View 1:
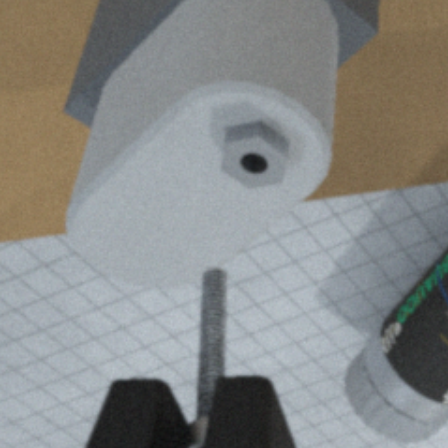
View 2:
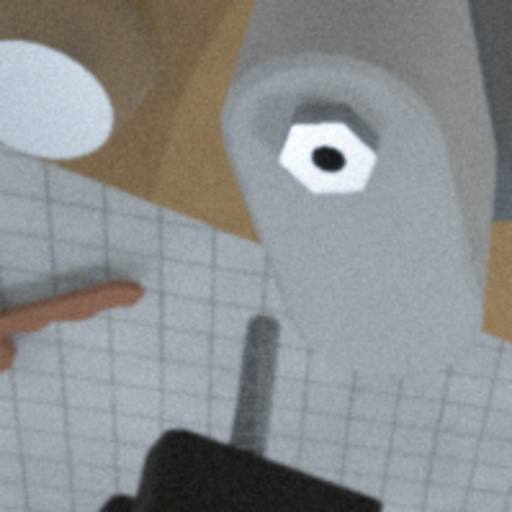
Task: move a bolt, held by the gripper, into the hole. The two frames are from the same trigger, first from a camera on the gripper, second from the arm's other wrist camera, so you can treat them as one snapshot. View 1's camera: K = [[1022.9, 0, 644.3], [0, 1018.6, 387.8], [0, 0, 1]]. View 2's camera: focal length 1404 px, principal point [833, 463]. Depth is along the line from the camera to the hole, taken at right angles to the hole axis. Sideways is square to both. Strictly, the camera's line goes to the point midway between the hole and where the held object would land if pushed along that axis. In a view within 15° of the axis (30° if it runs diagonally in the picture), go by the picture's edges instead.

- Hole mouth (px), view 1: [254, 163]
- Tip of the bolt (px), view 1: [215, 274]
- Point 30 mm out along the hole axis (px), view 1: [232, 323]
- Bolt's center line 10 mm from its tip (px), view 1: [213, 337]
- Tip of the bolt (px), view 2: [264, 325]
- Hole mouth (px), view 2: [328, 159]
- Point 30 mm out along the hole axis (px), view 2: [283, 372]
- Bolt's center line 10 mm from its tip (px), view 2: [253, 403]
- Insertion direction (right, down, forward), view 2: [-0.10, -0.76, 0.64]
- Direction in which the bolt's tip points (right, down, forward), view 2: [-0.18, -0.74, 0.65]
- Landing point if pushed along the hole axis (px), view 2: [301, 164]
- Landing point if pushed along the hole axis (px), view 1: [234, 153]
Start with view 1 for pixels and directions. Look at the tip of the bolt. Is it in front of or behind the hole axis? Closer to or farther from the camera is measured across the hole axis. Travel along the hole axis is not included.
In front
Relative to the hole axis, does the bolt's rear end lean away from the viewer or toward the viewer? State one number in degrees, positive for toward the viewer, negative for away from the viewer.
-1
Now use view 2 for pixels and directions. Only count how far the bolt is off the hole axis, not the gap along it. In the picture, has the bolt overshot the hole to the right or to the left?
It has overshot to the left.
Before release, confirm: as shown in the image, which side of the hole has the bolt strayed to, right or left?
Left
